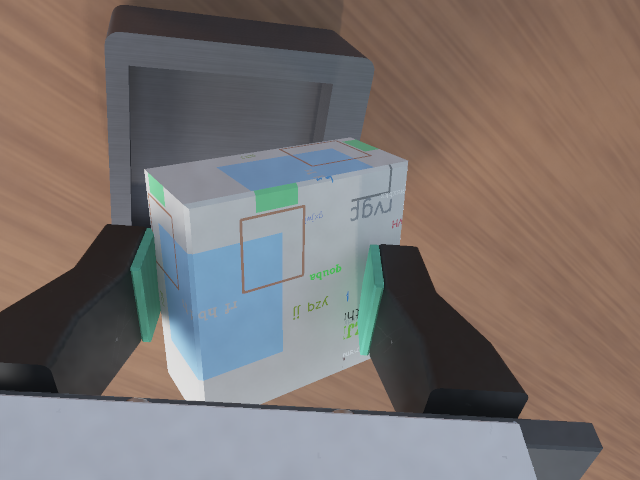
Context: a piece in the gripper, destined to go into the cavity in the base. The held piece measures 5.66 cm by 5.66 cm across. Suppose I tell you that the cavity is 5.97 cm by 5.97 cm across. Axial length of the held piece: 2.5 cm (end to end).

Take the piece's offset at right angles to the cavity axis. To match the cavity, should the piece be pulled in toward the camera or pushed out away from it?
Pulled in

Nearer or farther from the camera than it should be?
farther

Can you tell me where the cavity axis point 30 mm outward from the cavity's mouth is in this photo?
[242, 215]

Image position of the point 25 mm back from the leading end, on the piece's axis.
[308, 293]

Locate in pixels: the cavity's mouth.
[228, 168]

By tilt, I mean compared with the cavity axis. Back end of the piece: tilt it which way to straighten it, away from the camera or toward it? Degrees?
Away from the camera, 3°

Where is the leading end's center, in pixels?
[259, 251]

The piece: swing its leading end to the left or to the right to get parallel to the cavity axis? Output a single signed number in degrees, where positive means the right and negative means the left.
19

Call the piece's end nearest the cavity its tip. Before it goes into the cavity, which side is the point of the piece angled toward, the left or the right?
It's angled toward the left.

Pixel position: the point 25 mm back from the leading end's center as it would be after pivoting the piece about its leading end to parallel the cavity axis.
[276, 310]

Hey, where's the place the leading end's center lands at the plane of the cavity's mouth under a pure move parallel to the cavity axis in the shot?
[239, 186]

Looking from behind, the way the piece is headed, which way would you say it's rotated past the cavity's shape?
Counterclockwise.

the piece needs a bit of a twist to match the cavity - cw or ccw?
cw

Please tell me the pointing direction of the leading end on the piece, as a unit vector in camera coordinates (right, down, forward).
[-0.55, -0.38, 0.74]

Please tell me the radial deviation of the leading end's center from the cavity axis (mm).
7.6 mm
